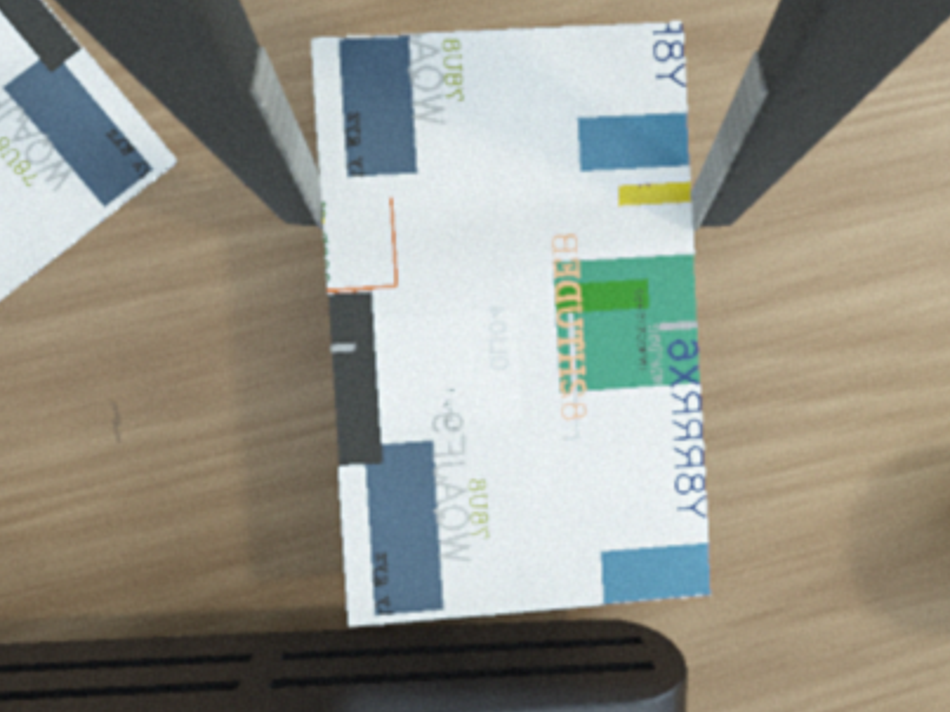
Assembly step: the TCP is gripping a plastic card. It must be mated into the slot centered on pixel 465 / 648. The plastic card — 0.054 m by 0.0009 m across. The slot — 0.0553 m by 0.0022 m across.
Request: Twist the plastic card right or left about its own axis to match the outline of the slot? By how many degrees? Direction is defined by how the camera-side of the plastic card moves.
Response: 2° right
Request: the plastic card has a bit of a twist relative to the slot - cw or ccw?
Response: cw
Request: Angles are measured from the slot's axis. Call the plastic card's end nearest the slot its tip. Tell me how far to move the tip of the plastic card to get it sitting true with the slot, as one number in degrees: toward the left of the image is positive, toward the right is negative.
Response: 3°
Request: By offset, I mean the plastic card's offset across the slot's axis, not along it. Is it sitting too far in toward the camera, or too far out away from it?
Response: Too far in toward the camera
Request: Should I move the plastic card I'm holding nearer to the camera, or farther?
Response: I should move it farther.
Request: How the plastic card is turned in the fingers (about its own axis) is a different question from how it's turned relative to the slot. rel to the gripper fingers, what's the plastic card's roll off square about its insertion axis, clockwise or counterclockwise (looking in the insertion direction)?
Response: counterclockwise
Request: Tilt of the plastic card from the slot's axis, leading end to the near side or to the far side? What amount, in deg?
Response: 1° to the far side
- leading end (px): (532,609)
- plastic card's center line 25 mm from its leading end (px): (522,444)
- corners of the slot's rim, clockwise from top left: (284,652), (639,636), (643,644), (280,660)
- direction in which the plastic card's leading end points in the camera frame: [0.06, 1.00, 0.03]
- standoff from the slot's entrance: 7.3 mm
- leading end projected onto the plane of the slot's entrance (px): (531,658)
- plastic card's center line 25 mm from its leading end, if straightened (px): (532,442)
